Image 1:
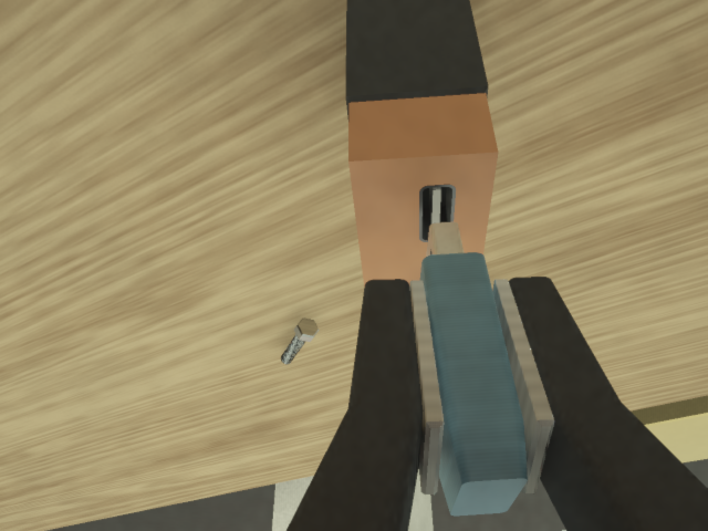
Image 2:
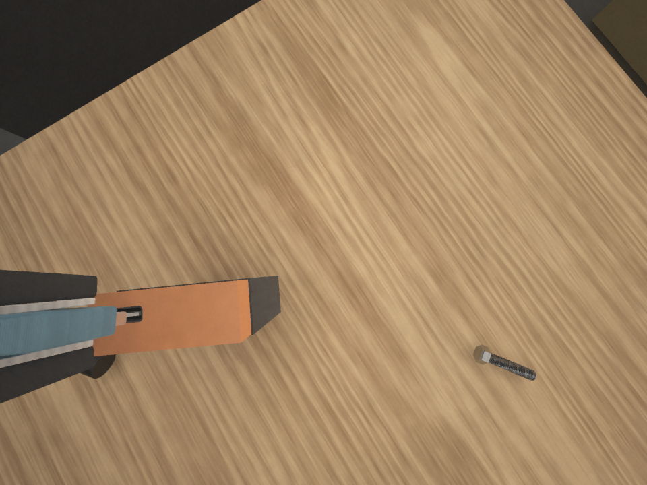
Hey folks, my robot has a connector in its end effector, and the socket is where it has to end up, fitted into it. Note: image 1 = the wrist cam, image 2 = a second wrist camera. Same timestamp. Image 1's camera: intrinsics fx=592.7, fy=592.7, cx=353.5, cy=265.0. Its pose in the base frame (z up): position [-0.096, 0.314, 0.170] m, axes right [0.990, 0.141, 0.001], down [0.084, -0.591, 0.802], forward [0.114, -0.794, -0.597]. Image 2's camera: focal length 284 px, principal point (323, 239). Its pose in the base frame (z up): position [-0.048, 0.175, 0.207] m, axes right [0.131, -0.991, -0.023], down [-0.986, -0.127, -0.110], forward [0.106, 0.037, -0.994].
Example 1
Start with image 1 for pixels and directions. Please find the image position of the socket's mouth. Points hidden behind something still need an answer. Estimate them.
(436, 214)

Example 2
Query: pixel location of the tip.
(440, 247)

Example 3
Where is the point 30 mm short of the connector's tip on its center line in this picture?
(475, 437)

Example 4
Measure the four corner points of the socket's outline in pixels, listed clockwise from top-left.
(422, 188), (452, 186), (449, 239), (422, 240)

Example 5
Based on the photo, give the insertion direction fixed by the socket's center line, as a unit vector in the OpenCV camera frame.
[0.00, -0.80, 0.60]

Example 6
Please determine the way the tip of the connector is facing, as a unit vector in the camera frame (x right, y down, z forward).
[-0.06, -0.80, 0.60]

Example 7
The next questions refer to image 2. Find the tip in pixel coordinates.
(108, 318)

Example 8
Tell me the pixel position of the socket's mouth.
(123, 315)

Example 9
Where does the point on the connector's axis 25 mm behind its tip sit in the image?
(28, 329)

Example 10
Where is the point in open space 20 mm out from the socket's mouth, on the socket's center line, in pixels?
(72, 326)

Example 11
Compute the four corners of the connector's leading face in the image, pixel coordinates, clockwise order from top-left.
(90, 312), (127, 311), (126, 324), (89, 325)

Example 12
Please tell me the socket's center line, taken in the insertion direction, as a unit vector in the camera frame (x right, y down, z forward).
[0.02, 0.11, 0.99]

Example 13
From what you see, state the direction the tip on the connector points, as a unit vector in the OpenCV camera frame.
[0.03, 0.17, 0.99]

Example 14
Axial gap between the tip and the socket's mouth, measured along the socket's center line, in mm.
6.7 mm

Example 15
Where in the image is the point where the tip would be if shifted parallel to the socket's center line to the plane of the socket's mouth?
(123, 315)

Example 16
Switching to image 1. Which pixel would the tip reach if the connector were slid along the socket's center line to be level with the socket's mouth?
(436, 214)

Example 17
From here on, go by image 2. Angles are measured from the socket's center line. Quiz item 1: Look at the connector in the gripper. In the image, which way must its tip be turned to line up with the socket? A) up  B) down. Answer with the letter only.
A

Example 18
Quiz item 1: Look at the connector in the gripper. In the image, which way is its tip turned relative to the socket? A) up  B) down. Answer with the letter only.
B
